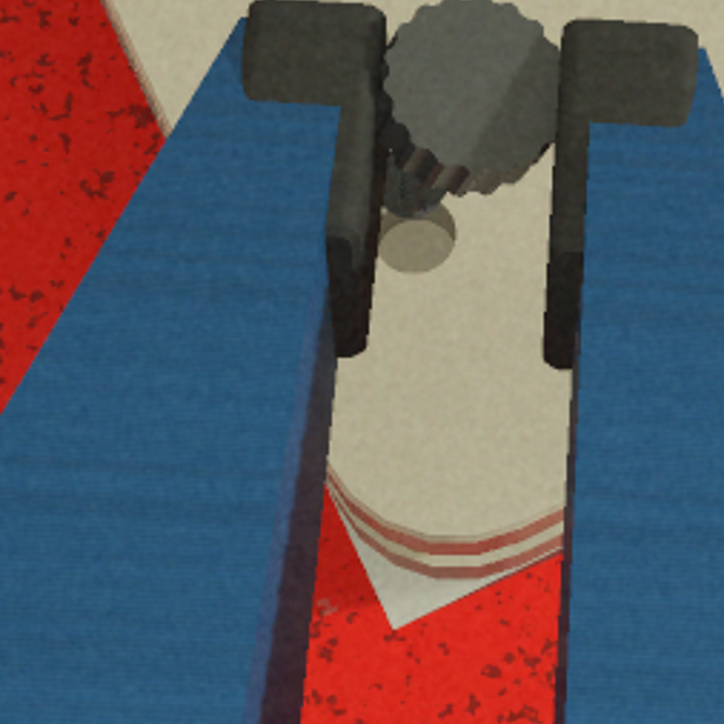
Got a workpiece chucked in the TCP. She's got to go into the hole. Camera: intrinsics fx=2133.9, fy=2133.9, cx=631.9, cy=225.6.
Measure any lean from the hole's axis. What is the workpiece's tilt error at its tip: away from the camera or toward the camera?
The tip is off by 2° away from the camera.
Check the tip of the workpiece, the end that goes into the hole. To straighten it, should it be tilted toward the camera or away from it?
Toward the camera
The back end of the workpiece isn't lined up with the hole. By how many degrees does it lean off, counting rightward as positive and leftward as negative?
+14°
